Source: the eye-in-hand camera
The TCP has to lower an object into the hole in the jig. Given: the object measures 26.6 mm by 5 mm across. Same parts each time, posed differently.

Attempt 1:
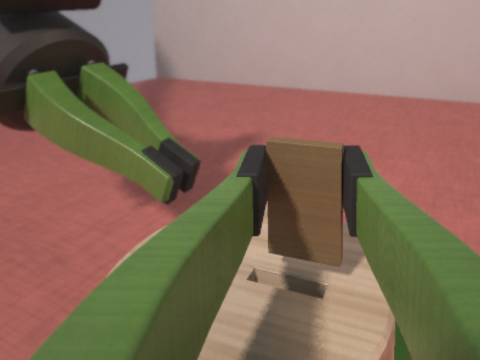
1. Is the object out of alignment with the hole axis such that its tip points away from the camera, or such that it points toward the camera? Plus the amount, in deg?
0°
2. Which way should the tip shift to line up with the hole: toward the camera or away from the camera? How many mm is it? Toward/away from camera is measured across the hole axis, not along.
toward, 3.1 mm
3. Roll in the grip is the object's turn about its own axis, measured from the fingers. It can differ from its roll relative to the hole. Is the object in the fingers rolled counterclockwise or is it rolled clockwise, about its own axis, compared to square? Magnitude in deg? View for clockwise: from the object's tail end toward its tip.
clockwise, 16°

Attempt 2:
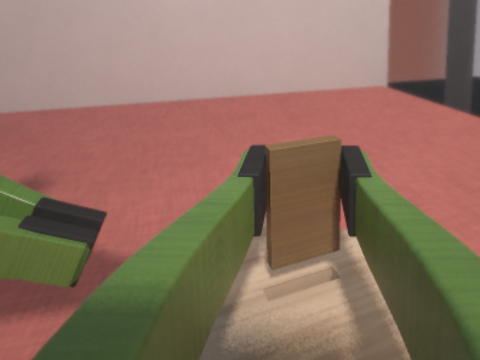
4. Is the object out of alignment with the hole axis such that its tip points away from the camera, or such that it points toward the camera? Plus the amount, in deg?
0°
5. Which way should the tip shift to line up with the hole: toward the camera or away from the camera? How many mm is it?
away, 0.2 mm
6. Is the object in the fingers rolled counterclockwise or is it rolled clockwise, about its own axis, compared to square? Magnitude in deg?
counterclockwise, 24°

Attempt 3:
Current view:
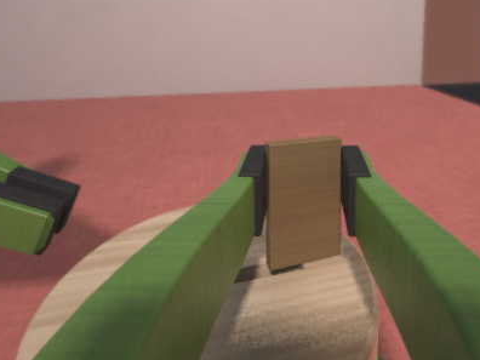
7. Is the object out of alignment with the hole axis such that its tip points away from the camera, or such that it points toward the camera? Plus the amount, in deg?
toward, 4°
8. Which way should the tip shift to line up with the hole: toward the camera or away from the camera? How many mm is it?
toward, 4.0 mm
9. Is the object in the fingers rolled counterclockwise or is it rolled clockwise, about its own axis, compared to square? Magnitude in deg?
counterclockwise, 22°

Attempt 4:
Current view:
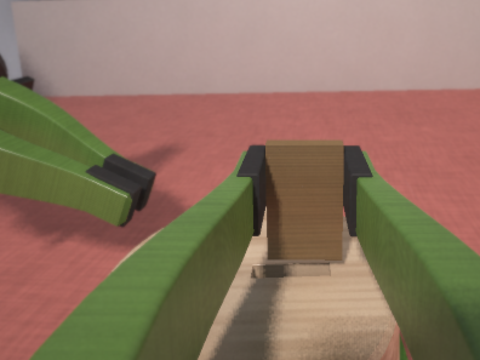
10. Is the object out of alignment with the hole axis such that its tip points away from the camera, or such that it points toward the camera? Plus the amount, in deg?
0°
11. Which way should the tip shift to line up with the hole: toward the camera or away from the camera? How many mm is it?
toward, 0.4 mm
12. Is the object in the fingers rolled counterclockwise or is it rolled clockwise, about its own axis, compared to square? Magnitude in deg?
0°

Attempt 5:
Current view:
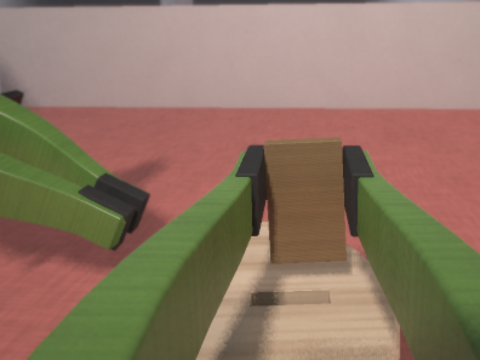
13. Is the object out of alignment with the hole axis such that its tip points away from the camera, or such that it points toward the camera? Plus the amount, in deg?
toward, 1°
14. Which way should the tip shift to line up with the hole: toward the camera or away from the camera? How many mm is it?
toward, 0.8 mm
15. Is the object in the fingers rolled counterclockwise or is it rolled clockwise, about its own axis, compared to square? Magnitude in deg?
0°

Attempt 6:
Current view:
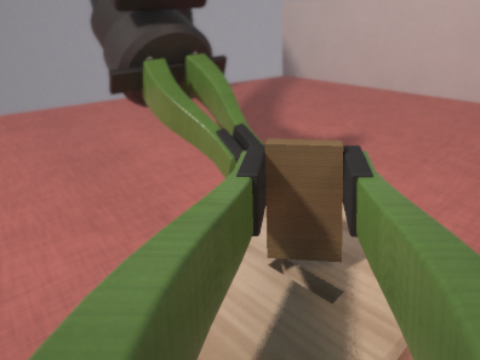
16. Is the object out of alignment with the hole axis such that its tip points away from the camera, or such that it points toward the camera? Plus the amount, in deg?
away, 1°
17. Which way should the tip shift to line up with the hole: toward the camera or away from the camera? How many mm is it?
toward, 6.6 mm
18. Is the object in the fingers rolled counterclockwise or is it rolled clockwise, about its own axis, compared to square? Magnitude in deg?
clockwise, 4°

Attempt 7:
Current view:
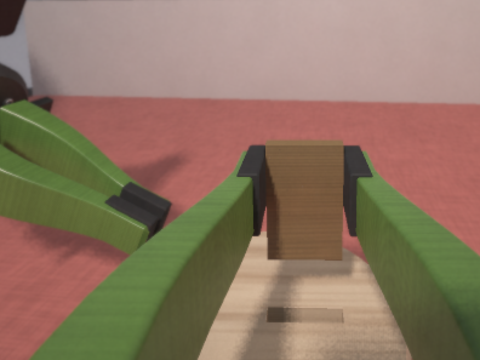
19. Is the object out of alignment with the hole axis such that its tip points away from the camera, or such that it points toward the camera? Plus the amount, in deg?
0°
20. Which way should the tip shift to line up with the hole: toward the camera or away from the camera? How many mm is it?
0.0 mm
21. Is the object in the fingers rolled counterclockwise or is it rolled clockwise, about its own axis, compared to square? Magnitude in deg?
0°

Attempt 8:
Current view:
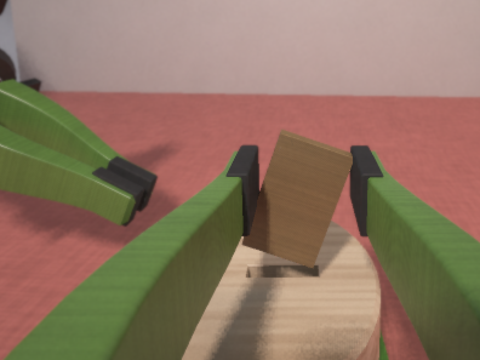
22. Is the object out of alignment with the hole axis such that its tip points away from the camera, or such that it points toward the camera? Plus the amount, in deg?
0°
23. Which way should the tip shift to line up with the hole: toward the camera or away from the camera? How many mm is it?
away, 9.9 mm
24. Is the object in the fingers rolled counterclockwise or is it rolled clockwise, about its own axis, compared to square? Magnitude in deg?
0°
